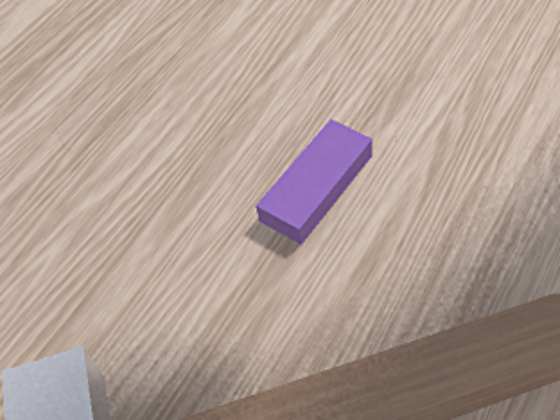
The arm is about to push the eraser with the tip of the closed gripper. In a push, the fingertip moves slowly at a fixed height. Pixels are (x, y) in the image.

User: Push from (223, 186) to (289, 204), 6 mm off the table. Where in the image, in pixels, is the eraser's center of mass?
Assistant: (316, 179)

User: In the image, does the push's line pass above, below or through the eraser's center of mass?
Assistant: Below it

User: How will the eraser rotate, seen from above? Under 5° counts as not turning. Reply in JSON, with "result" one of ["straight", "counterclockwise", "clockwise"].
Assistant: {"result": "counterclockwise"}
